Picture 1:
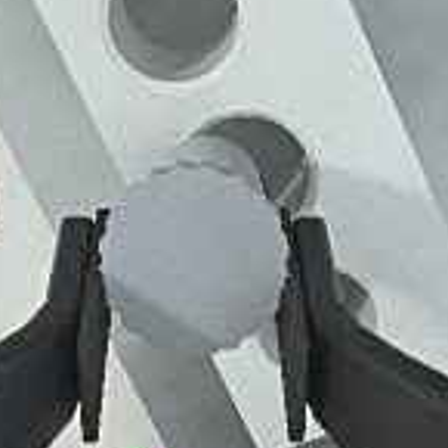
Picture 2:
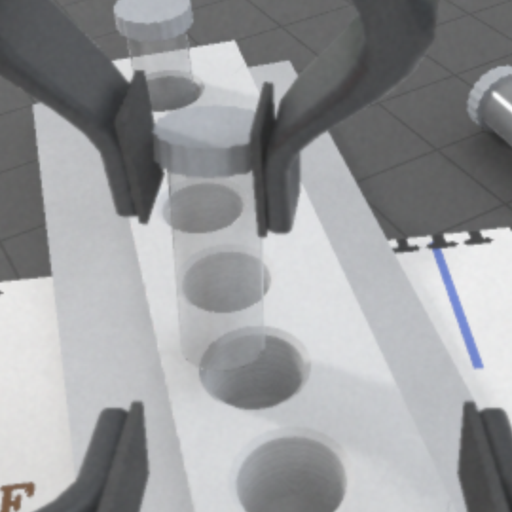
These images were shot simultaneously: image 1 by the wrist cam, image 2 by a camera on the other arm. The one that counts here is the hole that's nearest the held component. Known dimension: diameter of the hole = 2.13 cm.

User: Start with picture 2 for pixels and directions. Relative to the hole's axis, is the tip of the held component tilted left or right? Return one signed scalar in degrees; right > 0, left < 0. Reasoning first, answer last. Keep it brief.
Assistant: Tip at (222, 349)
50 mm back along its center line: (212, 126)
If it were straight, that would be at (196, 155)
The difference has a component of 18.6 px right
At about 5.6 px/mm, that's 18.6 / 5.6 = 3.3 mm
Its back end leans asin(3.3 / 50) = 4° that way, so its tip points left
Final answer: -4
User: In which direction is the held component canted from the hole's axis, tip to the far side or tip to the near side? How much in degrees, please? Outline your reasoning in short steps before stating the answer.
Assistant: If it were straight, the held component would be seen about 43° from end-on
It's seen about 55° from end-on
Its back end leans 55 - 43 = 12° to the far side, so its tip points to the near side
Final answer: Near side, 12°
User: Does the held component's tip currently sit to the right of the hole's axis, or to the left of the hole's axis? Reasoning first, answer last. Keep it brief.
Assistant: Tip at (222, 349), hole at (255, 366)
Gap along the axis ≈ 4.5 mm
Pushed straight in, it lands at (224, 363)
Its miss has a component of 29.7 px left
Scale that way ≈ 4.68 px/mm
Offset = 29.7 / 4.68 = 6.3 mm
Final answer: Left
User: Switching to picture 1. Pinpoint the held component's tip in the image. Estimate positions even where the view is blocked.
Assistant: (206, 189)
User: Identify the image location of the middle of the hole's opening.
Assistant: (247, 179)
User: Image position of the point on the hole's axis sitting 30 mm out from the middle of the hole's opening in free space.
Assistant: (247, 260)
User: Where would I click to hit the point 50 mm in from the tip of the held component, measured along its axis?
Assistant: (193, 262)
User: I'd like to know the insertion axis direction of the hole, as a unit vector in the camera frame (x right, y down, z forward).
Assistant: [0.05, -0.25, 0.97]
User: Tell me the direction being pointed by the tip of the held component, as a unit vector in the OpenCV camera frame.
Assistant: [0.04, -0.03, 1.00]
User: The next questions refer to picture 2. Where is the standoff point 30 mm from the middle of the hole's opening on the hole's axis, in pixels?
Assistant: (244, 262)
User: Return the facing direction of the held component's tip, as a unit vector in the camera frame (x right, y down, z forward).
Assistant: [-0.01, 0.87, 0.50]
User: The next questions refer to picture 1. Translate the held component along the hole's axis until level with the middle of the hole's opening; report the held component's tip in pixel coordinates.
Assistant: (207, 179)
